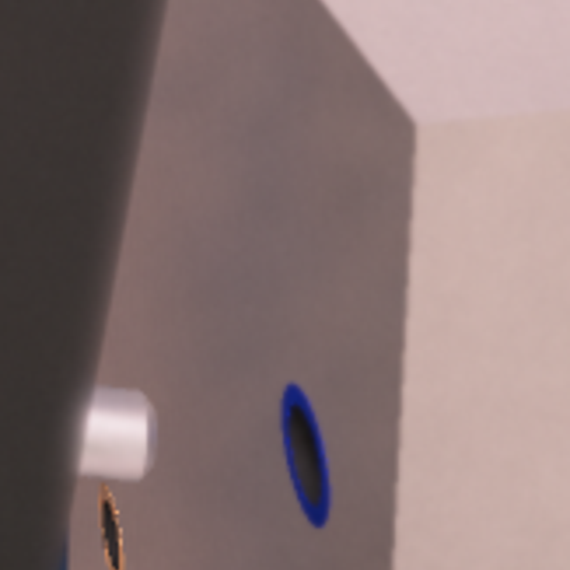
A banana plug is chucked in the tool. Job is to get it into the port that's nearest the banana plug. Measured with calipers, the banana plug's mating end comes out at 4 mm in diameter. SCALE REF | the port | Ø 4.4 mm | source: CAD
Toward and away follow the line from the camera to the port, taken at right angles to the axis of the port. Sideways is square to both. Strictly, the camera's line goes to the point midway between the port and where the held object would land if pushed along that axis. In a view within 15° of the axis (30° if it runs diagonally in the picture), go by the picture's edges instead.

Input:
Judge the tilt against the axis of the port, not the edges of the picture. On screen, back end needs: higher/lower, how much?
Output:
Lower, 11.7°
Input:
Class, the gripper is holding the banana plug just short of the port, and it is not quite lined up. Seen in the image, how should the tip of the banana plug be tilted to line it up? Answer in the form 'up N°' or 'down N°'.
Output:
up 11.7°
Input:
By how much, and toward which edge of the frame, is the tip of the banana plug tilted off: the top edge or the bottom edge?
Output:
11.7° toward the bottom edge
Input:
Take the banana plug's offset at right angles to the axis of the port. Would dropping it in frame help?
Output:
Yes
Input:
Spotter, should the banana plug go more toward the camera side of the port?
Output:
Yes
